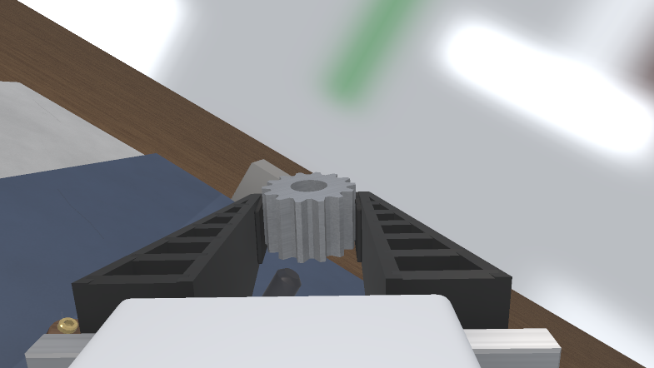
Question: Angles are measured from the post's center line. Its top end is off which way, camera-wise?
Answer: Toward the camera.
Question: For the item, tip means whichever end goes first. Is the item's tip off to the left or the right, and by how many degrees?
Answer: The right, 30.3°
